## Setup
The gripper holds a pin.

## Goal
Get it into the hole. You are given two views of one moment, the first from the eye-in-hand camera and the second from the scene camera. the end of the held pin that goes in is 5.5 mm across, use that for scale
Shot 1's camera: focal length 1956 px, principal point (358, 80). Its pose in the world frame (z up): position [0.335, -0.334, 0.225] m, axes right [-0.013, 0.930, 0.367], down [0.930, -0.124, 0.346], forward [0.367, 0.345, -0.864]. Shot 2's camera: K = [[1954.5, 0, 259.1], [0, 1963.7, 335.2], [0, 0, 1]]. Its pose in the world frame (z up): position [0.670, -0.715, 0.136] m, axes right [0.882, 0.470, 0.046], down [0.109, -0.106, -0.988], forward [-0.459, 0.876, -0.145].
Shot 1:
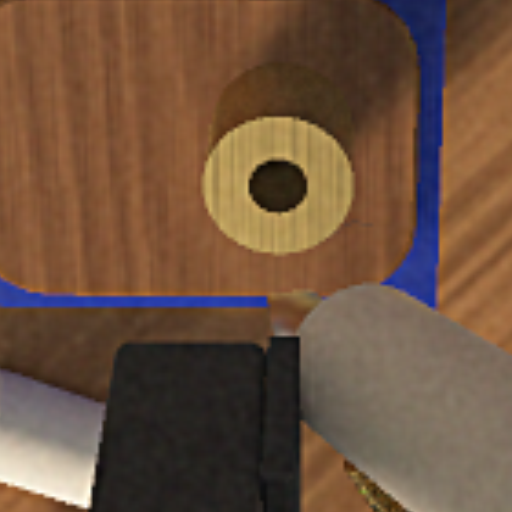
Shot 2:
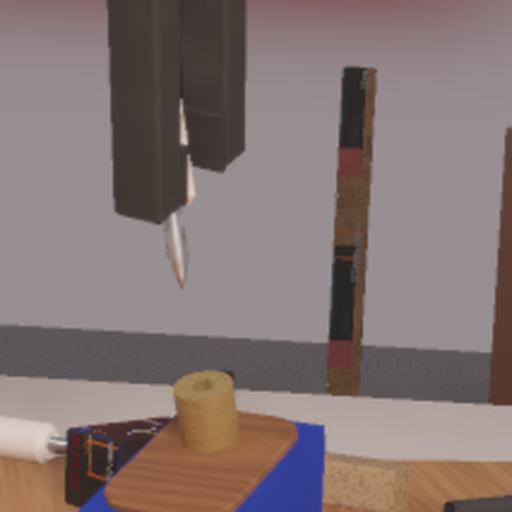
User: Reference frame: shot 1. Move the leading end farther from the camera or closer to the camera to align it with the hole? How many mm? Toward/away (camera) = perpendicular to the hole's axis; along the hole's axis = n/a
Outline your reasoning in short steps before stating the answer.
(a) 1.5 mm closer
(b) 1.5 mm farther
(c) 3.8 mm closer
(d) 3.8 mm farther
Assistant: Shot 1: leading end at (270, 299), hole at (278, 186)
Shot 2: leading end at (183, 289), hole at (202, 385)
Let g be the gap along the axis, d the offset away from shot 1's camera, and s the offset to the right in shot 1
s ≈ 0.0 mm
In shot 1 it looks 10.4 mm out along the axis: 0.42 g + 0.91 d = 10.4
In shot 2 it looks 25.1 mm out along the axis: 0.88 g - 0.28 d + 0.37 s = 25.1
Solving: g = 28.0 mm, d = -1.5 mm
So: b

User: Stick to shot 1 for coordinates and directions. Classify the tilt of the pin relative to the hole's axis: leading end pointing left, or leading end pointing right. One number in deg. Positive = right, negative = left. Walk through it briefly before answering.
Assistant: Leading end at (270, 299)
30 mm back along its center line: (396, 387)
If it were straight, that would be at (258, 480)
The difference has a component of 131.3 px right
At about 12.8 px/mm, that's 131.3 / 12.8 = 10.3 mm
Its rear end leans asin(10.3 / 30) = 20° that way, so its leading end points left
So: -20

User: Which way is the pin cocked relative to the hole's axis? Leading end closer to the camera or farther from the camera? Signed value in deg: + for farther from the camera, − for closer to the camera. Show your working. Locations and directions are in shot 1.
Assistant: Leading end at (270, 299)
30 mm back along its center line: (396, 387)
If it were straight, that would be at (258, 480)
The difference has a component of 81.9 px closer to the camera
At about 11.08 px/mm, that's 81.9 / 11.08 = 7.4 mm
Its rear end leans asin(7.4 / 30) = 14° that way, so its leading end points farther from the camera
So: +14
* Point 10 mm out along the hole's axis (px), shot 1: (275, 227)
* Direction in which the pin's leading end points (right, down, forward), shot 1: [-0.37, -0.13, 0.92]
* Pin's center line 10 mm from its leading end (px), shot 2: (177, 250)
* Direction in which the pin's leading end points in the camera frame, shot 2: [0.15, 0.99, 0.03]
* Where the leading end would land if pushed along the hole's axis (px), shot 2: (198, 384)
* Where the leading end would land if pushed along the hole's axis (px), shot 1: (279, 174)
